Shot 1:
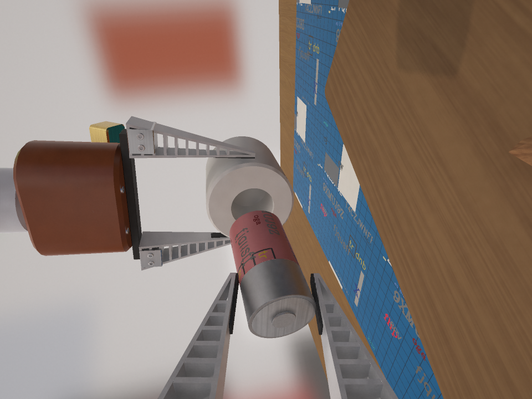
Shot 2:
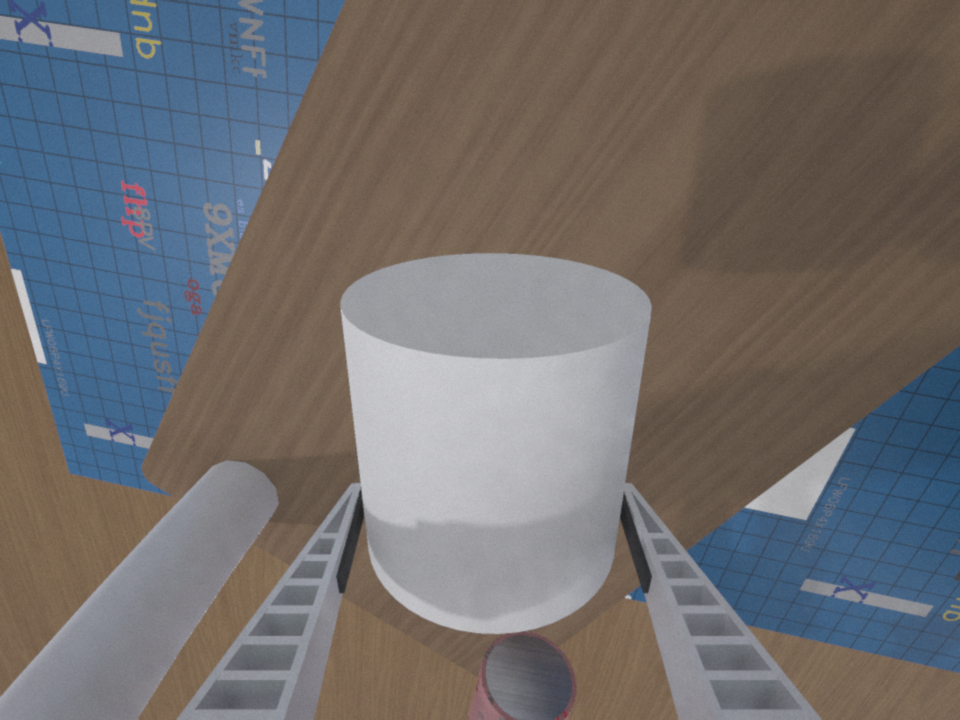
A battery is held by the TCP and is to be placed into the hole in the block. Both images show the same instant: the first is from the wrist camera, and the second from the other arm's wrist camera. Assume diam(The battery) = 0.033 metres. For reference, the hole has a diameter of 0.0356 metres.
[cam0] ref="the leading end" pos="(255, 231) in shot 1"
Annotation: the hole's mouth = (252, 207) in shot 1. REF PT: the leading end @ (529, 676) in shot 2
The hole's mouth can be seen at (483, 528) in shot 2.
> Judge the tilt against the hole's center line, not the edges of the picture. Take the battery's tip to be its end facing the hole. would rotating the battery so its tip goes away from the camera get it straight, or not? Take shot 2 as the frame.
yes
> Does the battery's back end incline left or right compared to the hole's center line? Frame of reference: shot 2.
left
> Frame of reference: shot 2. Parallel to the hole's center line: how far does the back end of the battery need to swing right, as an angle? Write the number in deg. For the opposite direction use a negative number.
8
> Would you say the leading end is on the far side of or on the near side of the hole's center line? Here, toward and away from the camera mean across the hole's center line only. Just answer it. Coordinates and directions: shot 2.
near side
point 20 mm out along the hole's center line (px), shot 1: (256, 220)
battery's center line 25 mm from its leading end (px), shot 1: (265, 260)
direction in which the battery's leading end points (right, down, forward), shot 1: [-0.24, -0.58, 0.78]
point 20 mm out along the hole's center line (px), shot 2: (483, 575)
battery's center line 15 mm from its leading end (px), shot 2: (521, 700)
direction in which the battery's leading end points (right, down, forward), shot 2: [0.14, -0.85, -0.50]
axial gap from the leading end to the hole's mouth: 58.6 mm
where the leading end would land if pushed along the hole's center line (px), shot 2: (537, 547)
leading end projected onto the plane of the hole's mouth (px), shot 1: (244, 190)
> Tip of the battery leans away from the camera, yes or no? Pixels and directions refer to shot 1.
No
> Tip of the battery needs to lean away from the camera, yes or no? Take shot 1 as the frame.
Yes
